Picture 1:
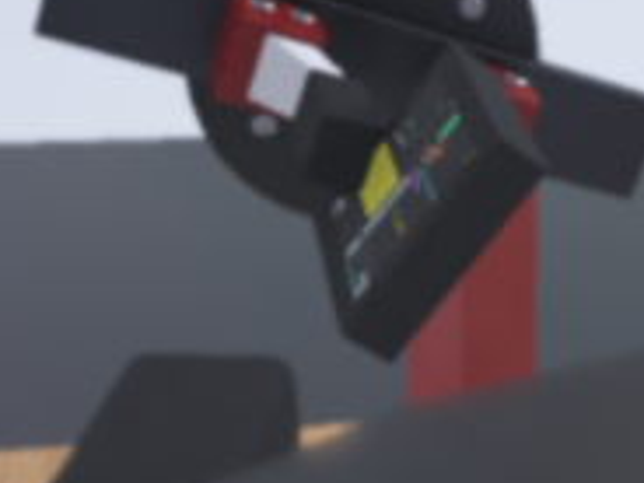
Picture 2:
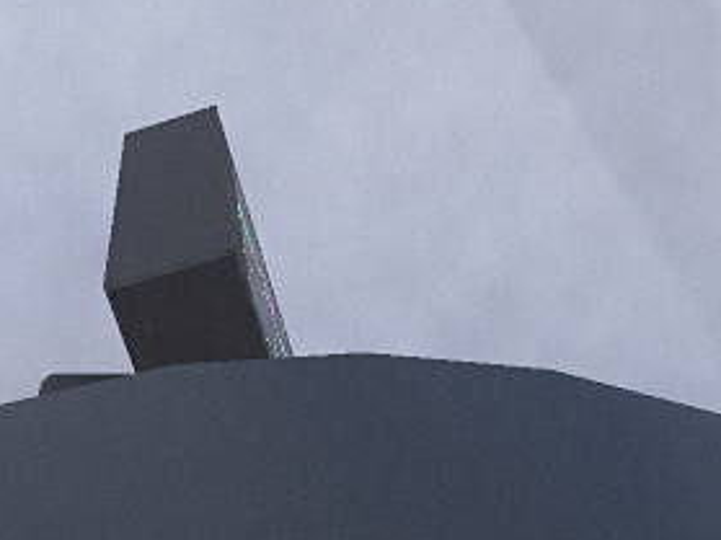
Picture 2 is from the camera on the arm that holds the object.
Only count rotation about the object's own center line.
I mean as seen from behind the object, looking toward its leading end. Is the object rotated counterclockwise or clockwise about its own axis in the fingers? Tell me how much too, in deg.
counterclockwise, 19°
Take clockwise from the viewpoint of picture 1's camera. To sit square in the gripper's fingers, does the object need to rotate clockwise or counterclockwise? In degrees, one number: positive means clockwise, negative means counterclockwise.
-19
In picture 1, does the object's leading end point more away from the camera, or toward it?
toward
